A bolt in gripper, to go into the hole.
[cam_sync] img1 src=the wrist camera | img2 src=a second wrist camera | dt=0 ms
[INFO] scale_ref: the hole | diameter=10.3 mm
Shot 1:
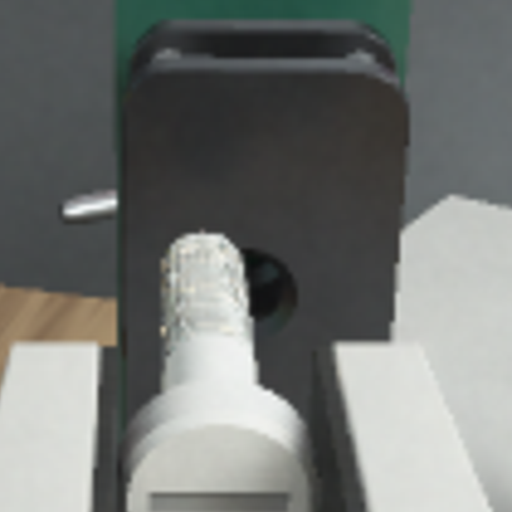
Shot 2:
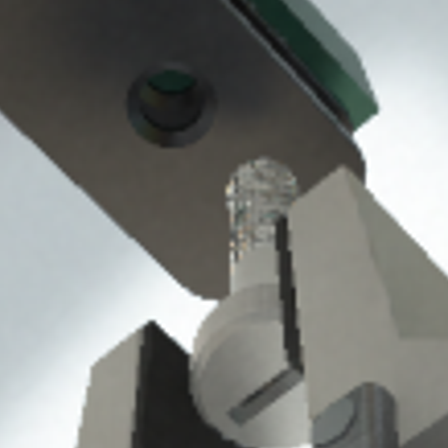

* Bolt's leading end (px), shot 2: [262, 188]
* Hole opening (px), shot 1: [245, 296]
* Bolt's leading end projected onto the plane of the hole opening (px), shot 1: [204, 206]
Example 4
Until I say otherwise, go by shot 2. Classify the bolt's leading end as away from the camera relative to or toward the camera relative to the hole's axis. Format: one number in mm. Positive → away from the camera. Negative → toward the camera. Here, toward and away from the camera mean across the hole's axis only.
7
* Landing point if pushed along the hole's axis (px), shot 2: [255, 140]
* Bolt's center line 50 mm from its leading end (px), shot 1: [217, 490]
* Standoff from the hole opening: 19 mm
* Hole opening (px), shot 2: [171, 105]
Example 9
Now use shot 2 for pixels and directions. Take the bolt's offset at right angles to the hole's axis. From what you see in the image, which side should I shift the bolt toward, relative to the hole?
The left
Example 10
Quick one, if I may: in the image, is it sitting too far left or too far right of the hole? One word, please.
right
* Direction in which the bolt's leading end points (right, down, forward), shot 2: [0.00, -0.48, 0.87]
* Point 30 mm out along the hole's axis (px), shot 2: [171, 180]
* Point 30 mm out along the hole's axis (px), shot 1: [247, 406]
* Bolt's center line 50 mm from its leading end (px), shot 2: [275, 376]
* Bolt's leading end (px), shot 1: [202, 268]
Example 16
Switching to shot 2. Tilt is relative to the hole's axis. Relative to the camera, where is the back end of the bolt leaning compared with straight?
Away from the camera
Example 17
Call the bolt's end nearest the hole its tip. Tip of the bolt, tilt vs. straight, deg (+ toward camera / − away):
2°
